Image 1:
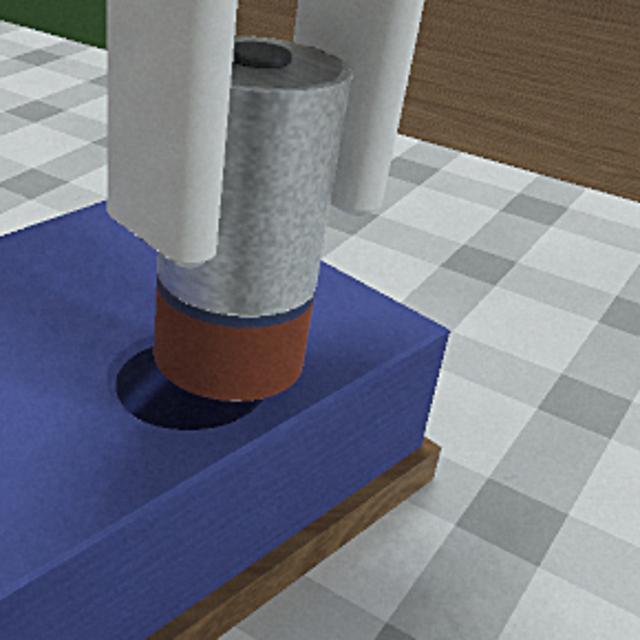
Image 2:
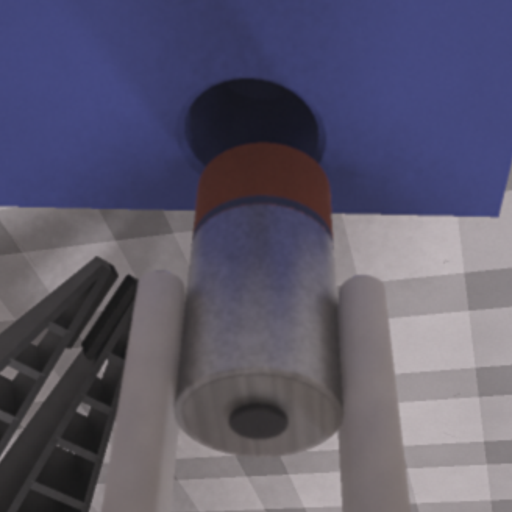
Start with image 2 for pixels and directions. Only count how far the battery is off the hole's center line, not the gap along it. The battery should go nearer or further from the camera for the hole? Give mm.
Nearer, 7.0 mm.

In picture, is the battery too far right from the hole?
Yes

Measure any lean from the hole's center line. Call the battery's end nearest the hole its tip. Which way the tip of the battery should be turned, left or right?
It should be turned to the right.

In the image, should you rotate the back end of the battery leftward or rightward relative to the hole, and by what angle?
Leftward, 3°

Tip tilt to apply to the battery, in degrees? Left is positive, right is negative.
-3°
